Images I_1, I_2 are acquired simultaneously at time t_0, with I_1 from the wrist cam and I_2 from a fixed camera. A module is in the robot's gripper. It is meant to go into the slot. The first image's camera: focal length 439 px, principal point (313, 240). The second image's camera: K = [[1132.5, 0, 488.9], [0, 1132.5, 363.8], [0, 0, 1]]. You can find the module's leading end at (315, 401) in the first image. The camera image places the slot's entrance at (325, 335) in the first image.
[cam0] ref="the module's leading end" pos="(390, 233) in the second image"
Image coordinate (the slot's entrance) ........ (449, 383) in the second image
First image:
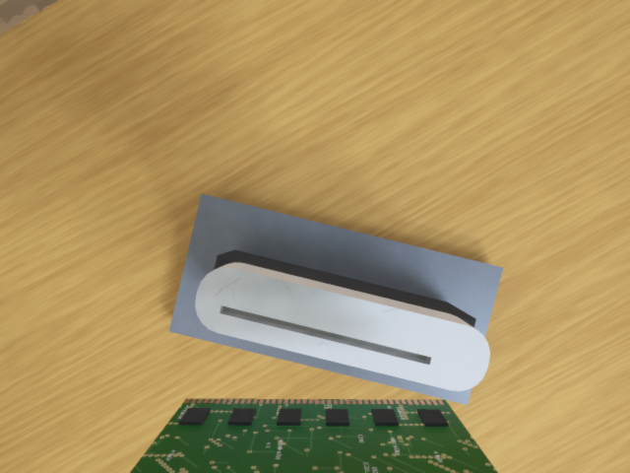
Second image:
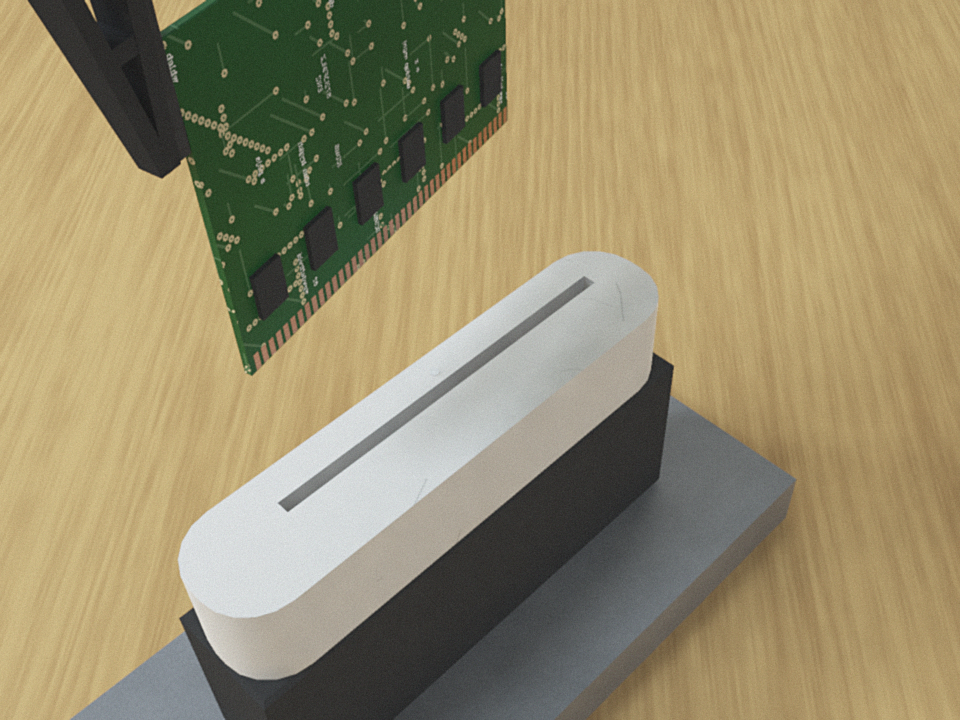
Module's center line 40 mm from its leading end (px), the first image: (314, 468)
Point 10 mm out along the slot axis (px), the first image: (326, 341)
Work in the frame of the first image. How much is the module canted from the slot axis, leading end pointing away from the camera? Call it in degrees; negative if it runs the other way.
0.0
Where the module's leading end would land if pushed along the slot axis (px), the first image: (315, 369)
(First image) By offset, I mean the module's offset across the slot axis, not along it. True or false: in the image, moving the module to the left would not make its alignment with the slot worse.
False
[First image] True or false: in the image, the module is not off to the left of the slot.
False
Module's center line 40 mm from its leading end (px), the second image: (368, 49)
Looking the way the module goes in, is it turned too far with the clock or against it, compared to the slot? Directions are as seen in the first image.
Against it
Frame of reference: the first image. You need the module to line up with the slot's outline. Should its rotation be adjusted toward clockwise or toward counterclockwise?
It should be adjusted toward clockwise.
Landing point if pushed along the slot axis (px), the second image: (404, 347)
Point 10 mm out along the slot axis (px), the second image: (446, 350)
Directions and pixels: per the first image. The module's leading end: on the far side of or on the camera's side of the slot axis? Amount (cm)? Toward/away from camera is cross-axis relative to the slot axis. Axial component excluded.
Far side, 1.4 cm
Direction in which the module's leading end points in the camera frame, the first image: [0.01, -0.03, 1.00]
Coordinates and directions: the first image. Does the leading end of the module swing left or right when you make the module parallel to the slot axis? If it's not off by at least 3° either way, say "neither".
neither
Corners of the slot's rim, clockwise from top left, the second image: (279, 501), (582, 277), (593, 283), (289, 510)
